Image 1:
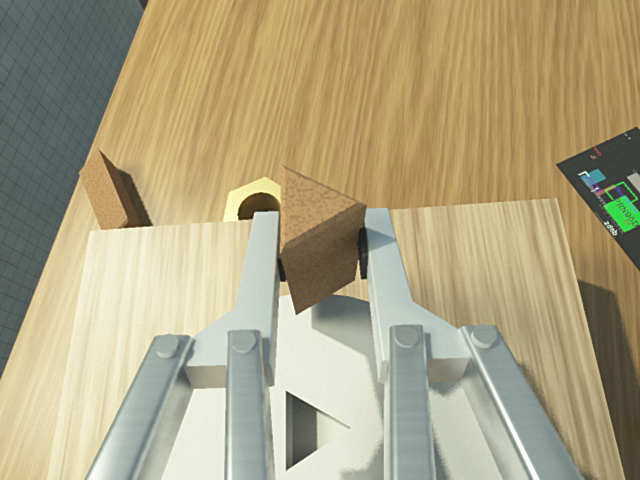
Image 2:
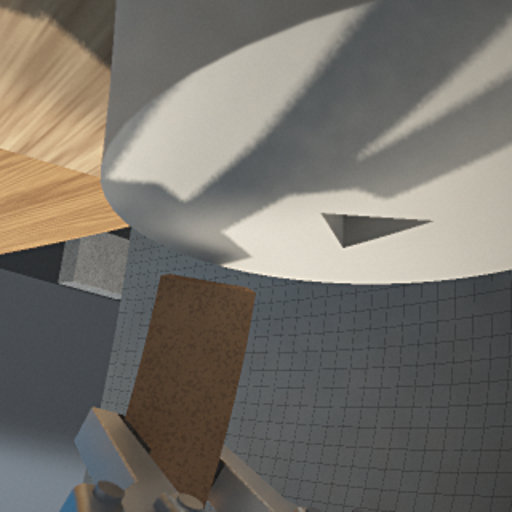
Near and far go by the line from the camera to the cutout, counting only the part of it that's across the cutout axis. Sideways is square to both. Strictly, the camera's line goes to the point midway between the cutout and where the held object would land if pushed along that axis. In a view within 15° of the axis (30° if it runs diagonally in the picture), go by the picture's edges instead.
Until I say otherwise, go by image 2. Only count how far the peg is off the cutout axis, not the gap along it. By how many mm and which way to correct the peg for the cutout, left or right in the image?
33.8 mm right
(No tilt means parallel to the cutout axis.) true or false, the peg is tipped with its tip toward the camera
false
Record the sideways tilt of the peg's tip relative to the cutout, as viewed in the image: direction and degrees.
Right, 4°
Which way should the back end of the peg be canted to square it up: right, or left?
It should be canted right.
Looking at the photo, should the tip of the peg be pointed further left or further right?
It should be pointed further left.
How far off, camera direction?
29.6 mm too far from the camera.
